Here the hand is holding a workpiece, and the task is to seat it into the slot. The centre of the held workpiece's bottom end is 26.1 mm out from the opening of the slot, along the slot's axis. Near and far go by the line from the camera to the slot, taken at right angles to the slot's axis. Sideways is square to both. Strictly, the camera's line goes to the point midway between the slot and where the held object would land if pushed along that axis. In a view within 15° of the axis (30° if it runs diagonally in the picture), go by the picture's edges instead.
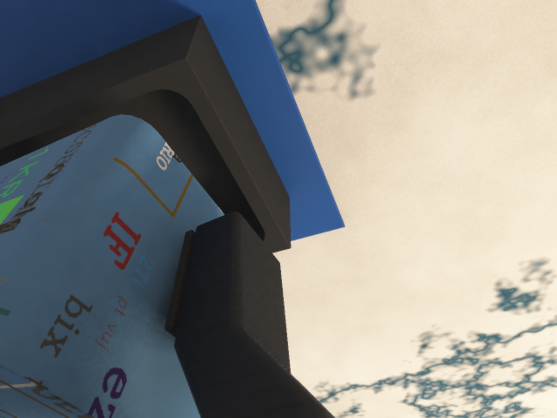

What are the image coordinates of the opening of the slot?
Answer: (140, 203)

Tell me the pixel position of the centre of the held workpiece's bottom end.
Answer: (128, 243)

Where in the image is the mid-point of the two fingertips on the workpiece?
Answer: (89, 304)

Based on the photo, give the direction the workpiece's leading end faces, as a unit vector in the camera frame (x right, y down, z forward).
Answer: [0.17, -0.71, 0.68]

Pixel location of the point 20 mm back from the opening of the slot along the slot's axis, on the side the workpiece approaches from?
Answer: (122, 254)

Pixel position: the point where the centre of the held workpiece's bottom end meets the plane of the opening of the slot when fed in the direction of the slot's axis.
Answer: (151, 174)

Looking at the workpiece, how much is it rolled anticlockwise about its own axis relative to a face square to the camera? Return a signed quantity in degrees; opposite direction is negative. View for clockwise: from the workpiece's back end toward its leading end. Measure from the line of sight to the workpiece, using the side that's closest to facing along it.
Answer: -32

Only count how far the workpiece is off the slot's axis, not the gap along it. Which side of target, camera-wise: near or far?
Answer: Near.

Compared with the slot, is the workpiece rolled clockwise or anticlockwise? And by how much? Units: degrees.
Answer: 7° anticlockwise

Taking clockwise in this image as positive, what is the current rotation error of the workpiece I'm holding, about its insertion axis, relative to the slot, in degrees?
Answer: -7°

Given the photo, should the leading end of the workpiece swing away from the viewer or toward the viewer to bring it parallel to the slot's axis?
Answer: away

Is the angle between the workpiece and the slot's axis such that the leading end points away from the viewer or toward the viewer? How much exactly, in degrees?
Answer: 7° toward

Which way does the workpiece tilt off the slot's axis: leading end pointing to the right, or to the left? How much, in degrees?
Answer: 8° right

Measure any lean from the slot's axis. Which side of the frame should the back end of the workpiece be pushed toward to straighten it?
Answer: Right
